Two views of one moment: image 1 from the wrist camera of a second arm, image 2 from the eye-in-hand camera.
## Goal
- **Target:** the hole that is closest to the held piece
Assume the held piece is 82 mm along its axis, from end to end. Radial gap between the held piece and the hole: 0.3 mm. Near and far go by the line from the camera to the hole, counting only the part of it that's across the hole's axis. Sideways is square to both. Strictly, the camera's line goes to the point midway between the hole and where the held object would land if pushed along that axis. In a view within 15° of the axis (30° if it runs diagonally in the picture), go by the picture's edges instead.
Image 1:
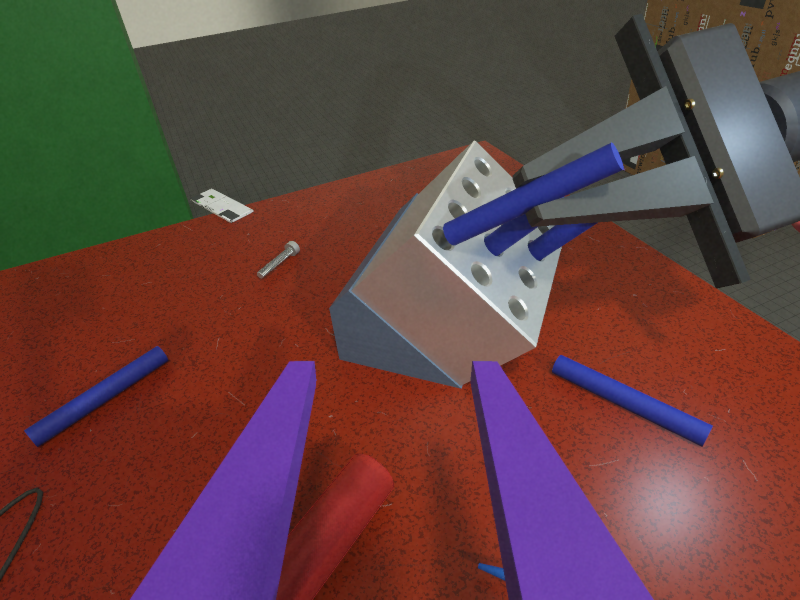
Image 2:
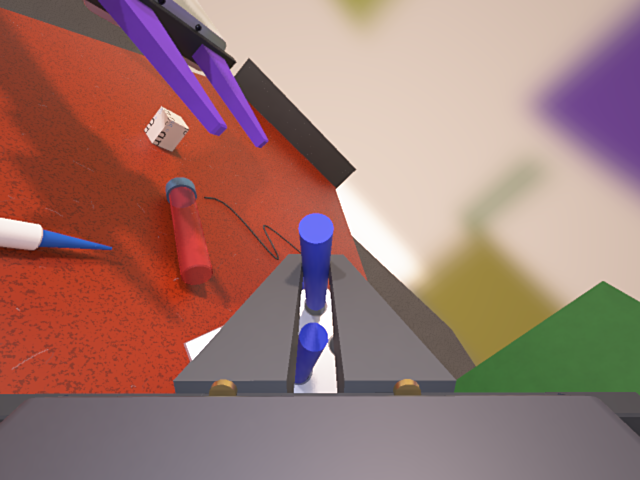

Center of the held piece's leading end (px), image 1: (450, 234)
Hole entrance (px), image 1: (443, 238)
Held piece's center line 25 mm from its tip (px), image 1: (494, 213)
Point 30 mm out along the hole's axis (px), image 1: (485, 203)
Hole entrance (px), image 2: (315, 304)
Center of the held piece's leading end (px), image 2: (315, 300)
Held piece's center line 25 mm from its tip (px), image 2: (315, 285)
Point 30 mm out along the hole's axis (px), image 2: (326, 278)
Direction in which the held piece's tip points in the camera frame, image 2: [-0.01, 0.47, 0.88]
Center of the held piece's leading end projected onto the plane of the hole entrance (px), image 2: (314, 304)
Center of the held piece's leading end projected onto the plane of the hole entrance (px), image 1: (443, 239)

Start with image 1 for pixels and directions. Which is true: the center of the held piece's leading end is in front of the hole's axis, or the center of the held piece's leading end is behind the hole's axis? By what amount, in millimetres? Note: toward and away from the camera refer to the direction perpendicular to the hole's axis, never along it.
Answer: In front, 0.6 mm

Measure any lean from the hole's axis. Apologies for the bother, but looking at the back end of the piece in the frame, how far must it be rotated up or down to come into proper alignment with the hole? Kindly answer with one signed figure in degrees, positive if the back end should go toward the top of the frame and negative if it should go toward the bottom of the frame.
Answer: +13°

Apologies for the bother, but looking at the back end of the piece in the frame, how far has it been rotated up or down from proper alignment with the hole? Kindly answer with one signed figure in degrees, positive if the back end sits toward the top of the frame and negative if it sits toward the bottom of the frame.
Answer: -13°

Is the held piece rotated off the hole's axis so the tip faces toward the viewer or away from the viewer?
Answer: Toward

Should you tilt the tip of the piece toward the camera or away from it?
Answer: away
